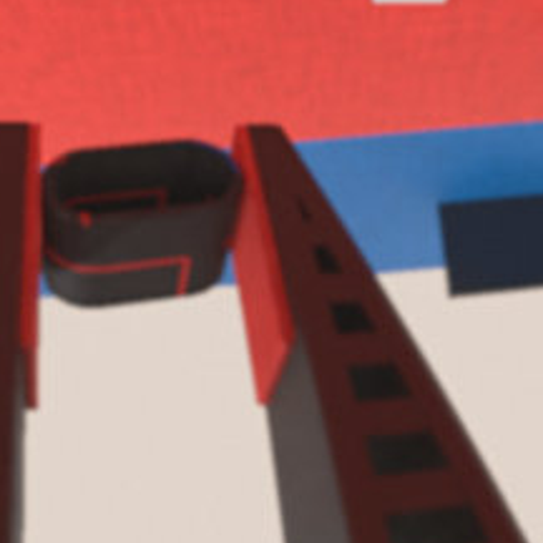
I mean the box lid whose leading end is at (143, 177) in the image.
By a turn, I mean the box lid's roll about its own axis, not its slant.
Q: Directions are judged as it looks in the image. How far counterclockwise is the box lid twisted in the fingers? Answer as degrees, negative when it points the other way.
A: 9
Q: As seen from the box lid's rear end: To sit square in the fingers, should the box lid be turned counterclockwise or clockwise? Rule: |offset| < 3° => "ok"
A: counterclockwise
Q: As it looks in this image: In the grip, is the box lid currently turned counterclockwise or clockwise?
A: counterclockwise
